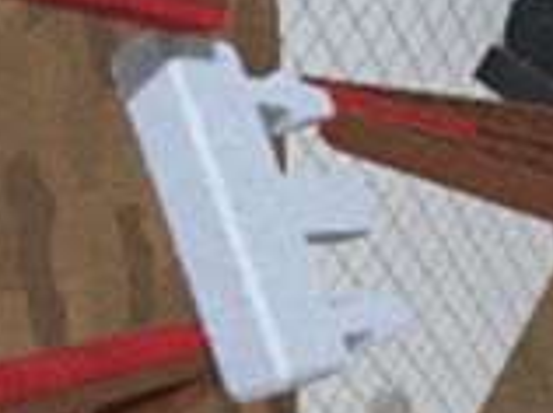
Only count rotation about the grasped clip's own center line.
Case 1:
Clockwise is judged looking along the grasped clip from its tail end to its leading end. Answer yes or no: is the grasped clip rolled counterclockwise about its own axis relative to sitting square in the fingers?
Yes
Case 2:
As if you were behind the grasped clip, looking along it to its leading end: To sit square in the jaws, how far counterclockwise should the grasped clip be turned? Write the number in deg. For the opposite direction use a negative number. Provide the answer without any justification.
-23
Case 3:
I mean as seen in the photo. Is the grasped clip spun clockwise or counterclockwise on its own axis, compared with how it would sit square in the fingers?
Counterclockwise
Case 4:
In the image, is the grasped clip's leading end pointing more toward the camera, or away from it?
Away
